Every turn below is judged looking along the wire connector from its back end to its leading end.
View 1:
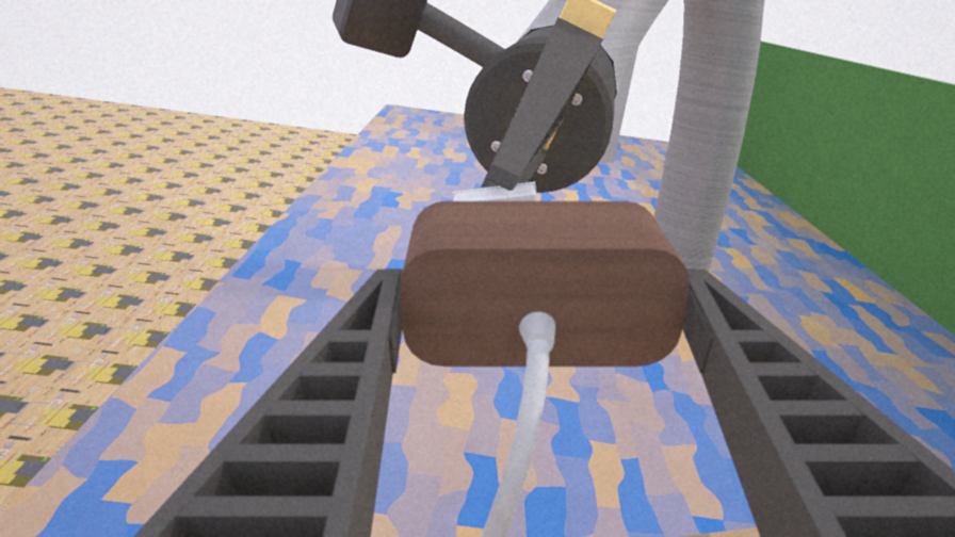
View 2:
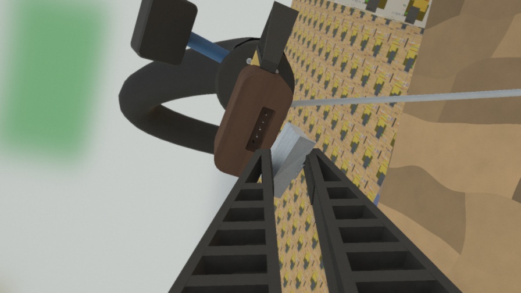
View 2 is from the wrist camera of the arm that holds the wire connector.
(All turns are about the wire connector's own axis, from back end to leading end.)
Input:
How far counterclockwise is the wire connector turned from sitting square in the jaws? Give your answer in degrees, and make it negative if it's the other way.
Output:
-31
